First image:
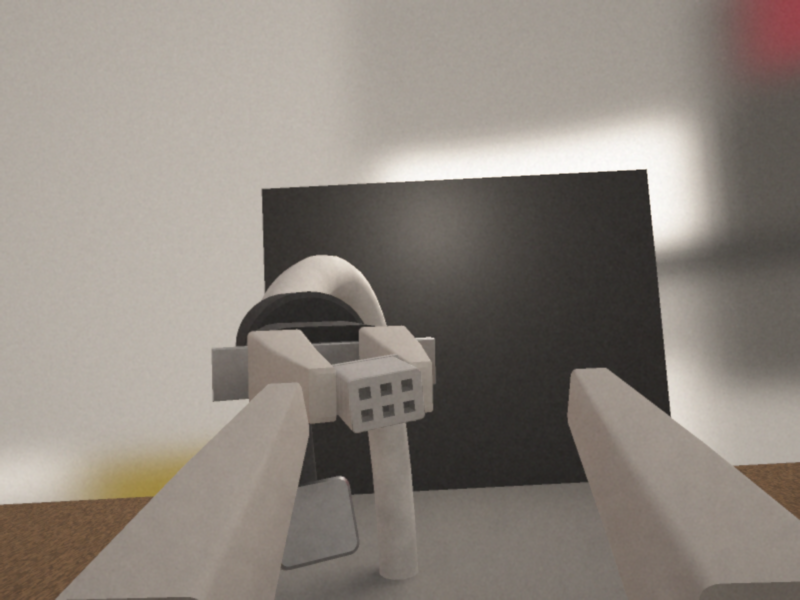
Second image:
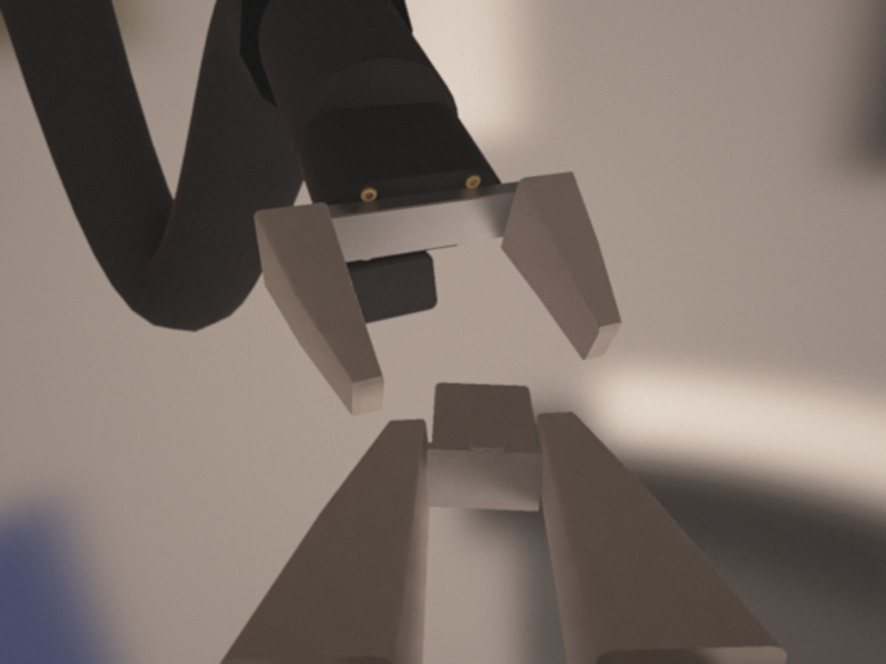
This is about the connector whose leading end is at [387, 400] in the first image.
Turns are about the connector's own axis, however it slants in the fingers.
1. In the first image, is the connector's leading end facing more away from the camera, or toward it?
Toward
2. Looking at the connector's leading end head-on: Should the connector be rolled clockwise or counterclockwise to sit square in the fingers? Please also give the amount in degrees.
6° clockwise
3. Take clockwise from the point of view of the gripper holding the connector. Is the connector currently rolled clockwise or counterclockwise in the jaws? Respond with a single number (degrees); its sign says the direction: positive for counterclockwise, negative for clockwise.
-6
